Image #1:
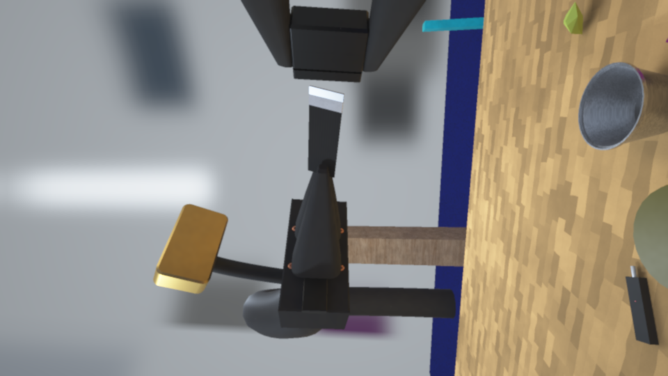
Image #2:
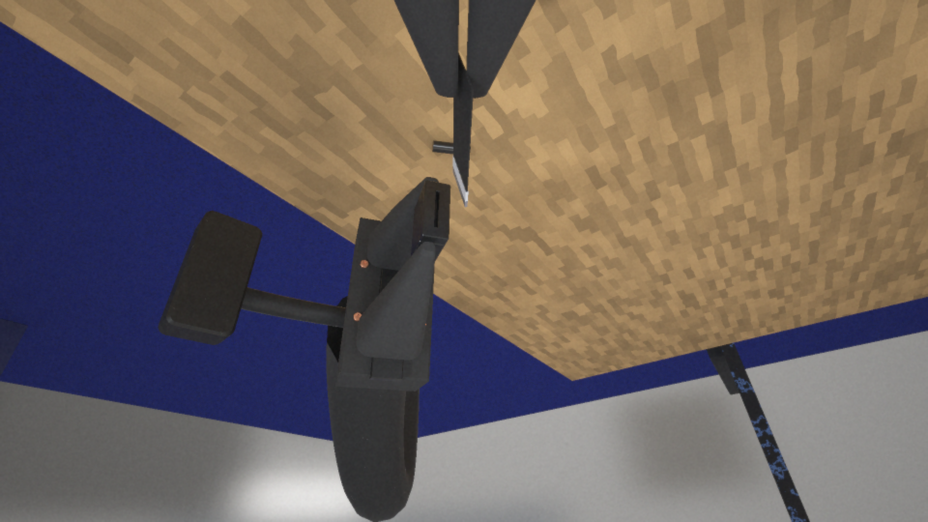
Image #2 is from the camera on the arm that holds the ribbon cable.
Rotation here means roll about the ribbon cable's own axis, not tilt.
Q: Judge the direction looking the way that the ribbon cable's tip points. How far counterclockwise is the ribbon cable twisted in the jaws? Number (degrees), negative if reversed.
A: 17

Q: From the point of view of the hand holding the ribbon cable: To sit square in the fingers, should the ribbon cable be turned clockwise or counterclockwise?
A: Clockwise

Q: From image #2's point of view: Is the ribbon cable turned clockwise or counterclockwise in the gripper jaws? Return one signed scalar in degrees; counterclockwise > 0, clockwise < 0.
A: 17

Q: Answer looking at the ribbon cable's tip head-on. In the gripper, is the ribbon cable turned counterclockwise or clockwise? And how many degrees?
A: Clockwise, 17 degrees
